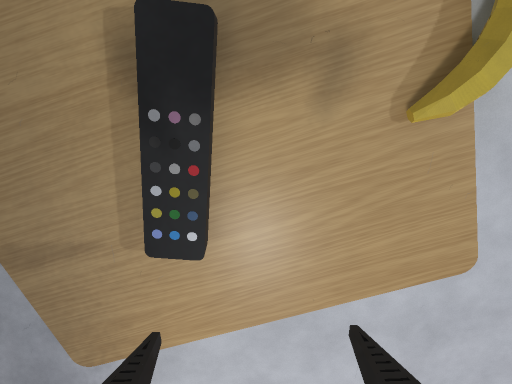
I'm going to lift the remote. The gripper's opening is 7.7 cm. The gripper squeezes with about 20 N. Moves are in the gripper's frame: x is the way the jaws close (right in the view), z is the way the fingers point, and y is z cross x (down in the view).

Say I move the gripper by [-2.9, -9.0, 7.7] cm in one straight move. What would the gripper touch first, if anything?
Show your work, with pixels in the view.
Path of the gripper's tip: [255, 333] to [196, 95]
Height above the table: 10.5 cm to 2.8 cm
Nothing is in the way.
Answer: Nothing

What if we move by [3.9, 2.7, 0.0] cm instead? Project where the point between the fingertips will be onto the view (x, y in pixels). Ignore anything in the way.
[345, 377]

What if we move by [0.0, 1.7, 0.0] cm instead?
[256, 363]

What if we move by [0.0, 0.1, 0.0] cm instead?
[255, 336]

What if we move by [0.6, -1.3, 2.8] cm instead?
[265, 265]

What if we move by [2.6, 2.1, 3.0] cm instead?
[302, 315]

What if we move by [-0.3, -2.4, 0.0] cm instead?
[246, 285]

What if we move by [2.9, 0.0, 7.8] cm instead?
[296, 235]
